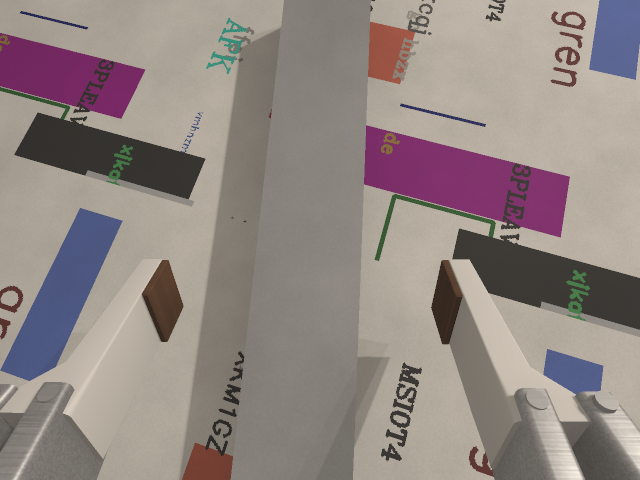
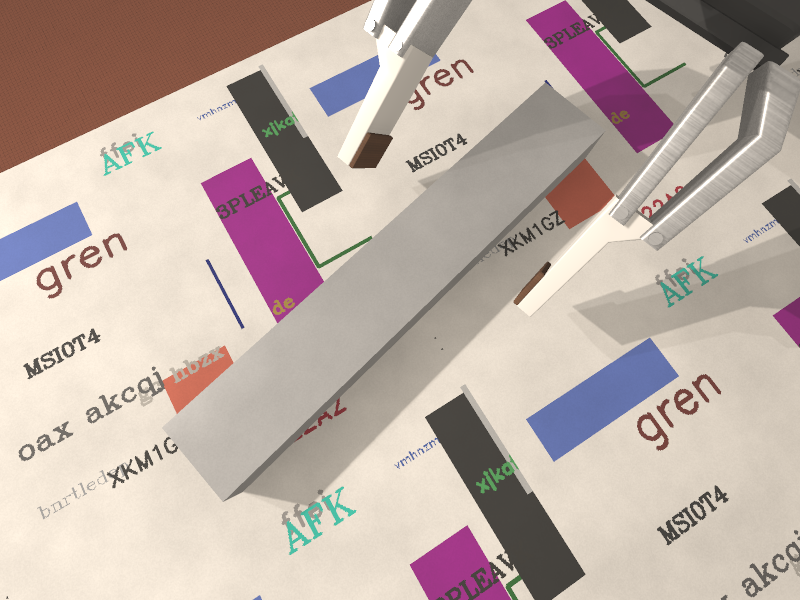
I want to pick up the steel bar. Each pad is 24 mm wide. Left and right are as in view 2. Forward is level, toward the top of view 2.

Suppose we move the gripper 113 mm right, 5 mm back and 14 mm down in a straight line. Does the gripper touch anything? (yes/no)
yes
